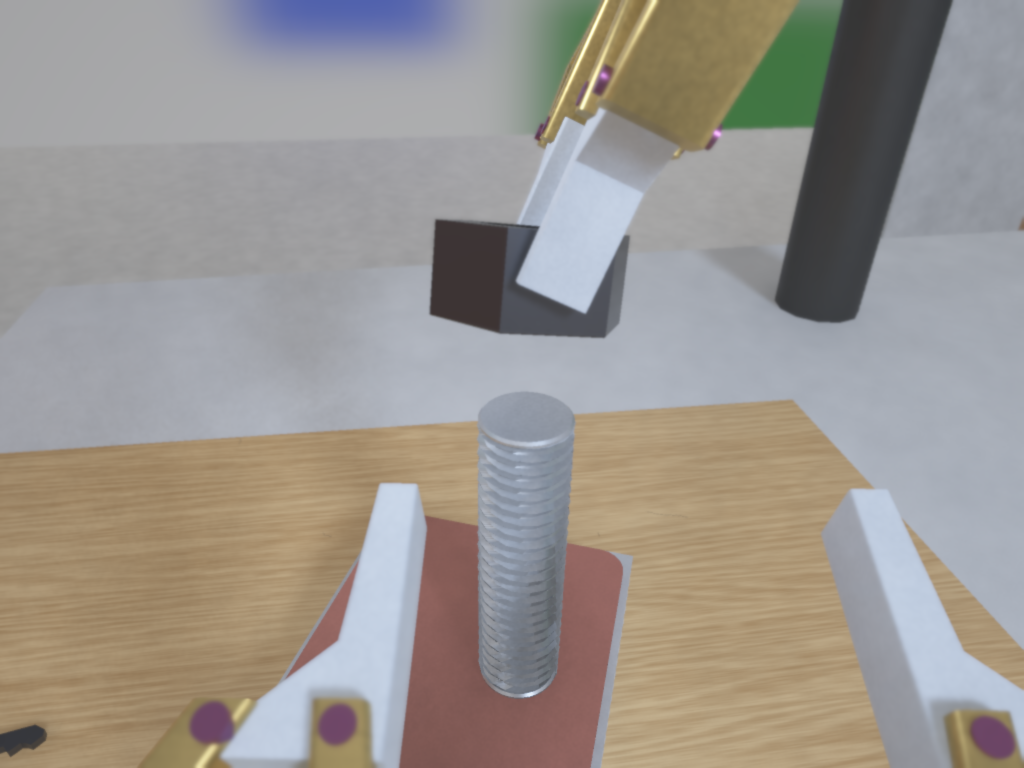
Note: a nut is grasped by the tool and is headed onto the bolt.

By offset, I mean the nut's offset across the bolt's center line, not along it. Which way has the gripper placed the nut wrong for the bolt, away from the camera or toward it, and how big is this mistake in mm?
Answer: Away from the camera, 3.7 mm.
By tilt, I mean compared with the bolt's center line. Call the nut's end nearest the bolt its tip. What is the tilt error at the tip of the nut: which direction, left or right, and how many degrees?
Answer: Left, 3°
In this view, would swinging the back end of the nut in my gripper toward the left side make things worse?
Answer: No
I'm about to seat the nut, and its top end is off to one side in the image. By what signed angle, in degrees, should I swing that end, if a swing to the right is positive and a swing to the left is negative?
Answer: -3°
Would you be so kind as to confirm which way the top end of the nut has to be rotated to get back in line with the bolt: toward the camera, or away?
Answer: Toward
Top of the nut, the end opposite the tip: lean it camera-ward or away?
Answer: Camera-ward
